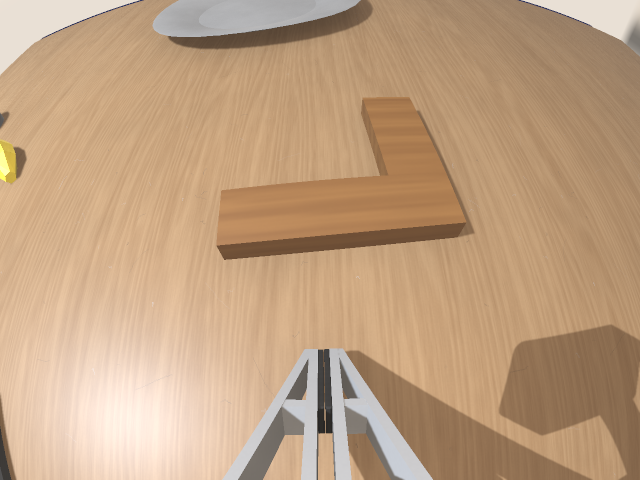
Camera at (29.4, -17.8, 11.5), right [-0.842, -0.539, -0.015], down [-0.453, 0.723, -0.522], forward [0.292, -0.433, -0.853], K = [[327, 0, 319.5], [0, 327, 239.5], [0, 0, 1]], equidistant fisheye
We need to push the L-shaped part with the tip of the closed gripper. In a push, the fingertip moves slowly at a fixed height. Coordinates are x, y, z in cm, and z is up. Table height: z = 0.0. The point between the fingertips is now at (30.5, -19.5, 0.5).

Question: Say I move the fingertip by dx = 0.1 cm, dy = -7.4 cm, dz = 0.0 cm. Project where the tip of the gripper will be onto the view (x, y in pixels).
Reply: (413, 207)

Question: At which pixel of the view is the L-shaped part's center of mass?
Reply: (366, 180)

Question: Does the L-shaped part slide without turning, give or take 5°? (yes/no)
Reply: no

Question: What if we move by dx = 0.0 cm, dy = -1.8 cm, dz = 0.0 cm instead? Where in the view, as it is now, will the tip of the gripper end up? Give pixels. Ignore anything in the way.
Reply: (351, 318)

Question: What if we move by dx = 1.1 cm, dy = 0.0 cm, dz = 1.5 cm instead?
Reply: (292, 332)
